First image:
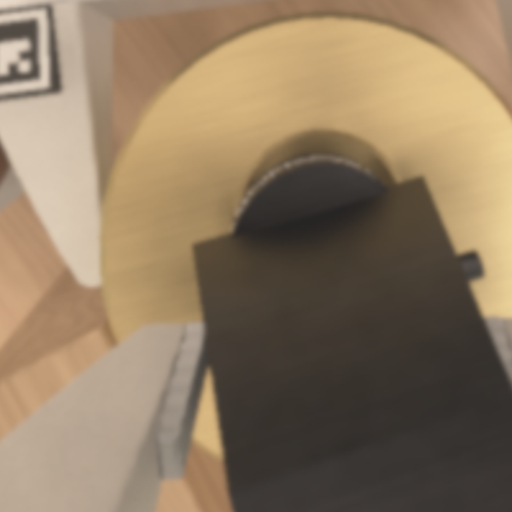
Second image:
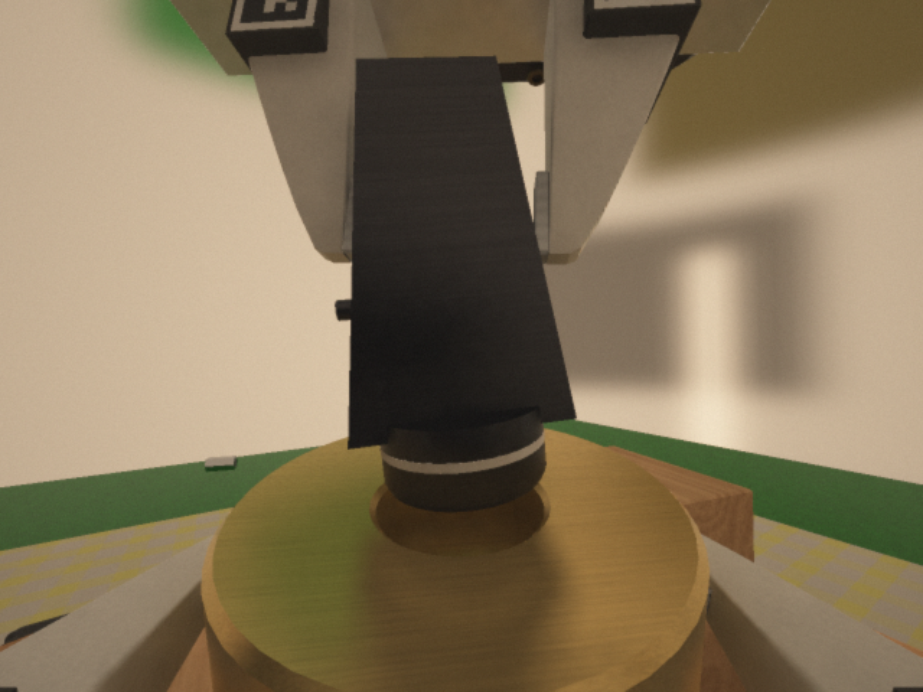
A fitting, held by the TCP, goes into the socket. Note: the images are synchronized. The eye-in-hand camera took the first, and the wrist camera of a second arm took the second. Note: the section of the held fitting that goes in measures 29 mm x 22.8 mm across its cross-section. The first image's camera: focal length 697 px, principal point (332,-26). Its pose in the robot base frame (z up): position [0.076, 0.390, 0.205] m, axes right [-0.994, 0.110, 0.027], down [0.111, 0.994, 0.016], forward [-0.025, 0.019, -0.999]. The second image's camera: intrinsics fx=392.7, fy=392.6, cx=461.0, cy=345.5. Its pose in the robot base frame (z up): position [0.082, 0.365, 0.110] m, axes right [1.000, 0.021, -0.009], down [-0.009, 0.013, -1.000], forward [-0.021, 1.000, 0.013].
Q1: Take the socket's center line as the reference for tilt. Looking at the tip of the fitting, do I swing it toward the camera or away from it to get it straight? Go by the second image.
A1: Away
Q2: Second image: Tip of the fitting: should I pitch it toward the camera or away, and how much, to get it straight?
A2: Away, 2.6°
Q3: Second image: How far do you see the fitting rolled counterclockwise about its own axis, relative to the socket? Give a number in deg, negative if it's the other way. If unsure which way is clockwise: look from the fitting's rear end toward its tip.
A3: 1.0
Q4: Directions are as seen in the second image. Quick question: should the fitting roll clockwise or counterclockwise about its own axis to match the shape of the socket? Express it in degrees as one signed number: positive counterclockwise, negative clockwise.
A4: -1.0
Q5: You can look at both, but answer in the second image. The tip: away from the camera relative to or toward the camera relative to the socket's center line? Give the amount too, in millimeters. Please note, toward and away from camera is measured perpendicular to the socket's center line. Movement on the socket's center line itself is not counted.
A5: 2.0 mm away
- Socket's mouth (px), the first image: (322,221)
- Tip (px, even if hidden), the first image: (317,239)
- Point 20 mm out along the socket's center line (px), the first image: (321,250)
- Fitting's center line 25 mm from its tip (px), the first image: (331,290)
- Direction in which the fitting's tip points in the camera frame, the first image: [-0.10, 0.10, 0.99]
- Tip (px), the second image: (465,472)
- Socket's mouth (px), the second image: (460,497)
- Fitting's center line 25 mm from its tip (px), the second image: (452,336)
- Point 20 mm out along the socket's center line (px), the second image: (458,388)
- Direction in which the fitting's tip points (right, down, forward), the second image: [0.10, 0.99, 0.09]
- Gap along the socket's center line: 3.7 mm
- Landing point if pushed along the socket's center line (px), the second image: (465,491)
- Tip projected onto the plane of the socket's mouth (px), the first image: (317,234)
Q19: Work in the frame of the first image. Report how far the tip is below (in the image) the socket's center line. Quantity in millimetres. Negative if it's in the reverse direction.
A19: 2.2
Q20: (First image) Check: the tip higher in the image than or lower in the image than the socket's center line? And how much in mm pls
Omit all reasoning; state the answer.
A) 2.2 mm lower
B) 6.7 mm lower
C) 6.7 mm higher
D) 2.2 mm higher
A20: A
